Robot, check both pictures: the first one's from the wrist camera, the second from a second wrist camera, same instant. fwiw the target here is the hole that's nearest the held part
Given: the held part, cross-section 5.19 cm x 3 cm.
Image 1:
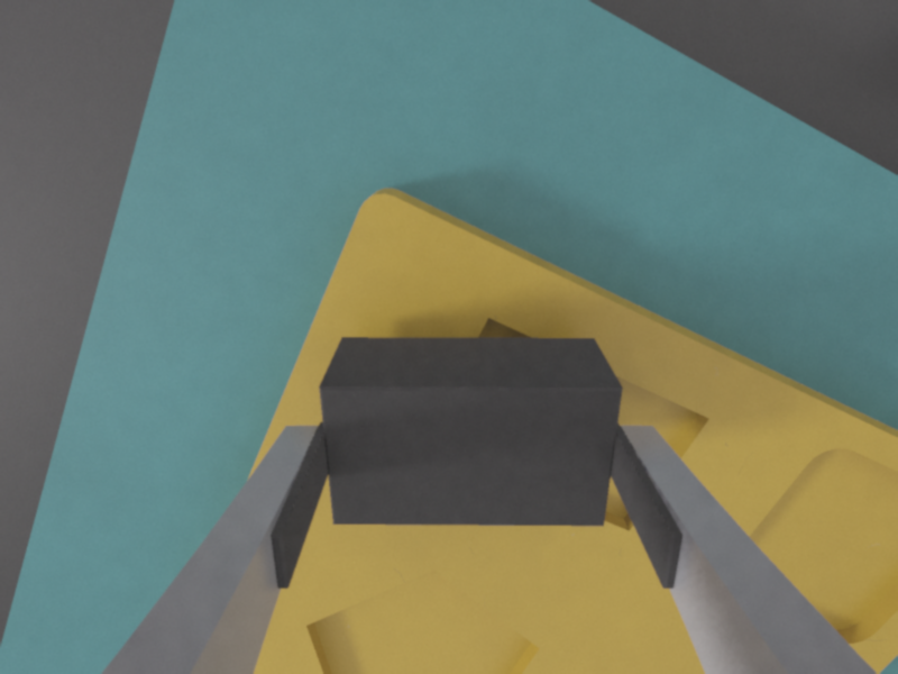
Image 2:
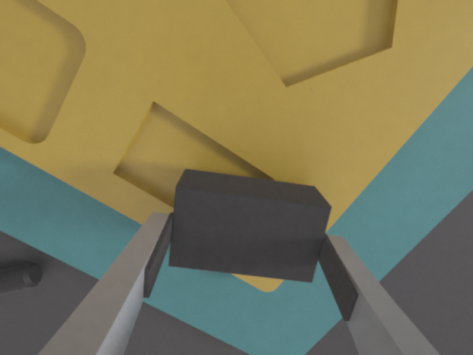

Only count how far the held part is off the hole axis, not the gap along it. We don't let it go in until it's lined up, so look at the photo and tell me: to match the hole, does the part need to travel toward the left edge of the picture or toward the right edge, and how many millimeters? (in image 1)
Toward the right edge, 19.5 mm
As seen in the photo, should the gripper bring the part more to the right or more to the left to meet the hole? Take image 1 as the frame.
It should bring it more to the right.
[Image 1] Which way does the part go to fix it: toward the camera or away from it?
Away from the camera, 15.7 mm.
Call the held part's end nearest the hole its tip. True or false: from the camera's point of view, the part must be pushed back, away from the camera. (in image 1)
True
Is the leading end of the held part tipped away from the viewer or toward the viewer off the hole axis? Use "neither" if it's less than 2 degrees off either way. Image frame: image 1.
toward
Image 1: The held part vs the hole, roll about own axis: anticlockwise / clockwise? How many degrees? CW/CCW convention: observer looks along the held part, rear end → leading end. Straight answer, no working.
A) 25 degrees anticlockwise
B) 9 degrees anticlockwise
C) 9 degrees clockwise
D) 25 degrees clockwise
A
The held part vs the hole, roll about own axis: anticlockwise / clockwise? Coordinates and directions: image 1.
anticlockwise
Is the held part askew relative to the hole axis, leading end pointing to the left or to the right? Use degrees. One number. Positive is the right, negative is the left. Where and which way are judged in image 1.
1
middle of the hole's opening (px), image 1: (564, 432)
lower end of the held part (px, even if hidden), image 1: (466, 400)
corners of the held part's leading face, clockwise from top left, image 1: (344, 338), (591, 339), (578, 456), (354, 455)
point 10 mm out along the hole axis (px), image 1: (573, 455)
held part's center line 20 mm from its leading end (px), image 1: (469, 454)
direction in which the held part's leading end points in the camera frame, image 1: [0.01, -0.39, 0.92]
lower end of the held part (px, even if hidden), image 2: (245, 211)
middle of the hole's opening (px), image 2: (194, 176)
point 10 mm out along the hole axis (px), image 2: (190, 185)
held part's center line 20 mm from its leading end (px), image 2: (247, 234)
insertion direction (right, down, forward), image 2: [0.00, -0.34, 0.94]
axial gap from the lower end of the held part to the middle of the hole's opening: 4.6 mm
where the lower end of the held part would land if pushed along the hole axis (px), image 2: (244, 206)
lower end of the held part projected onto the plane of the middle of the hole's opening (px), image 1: (466, 390)
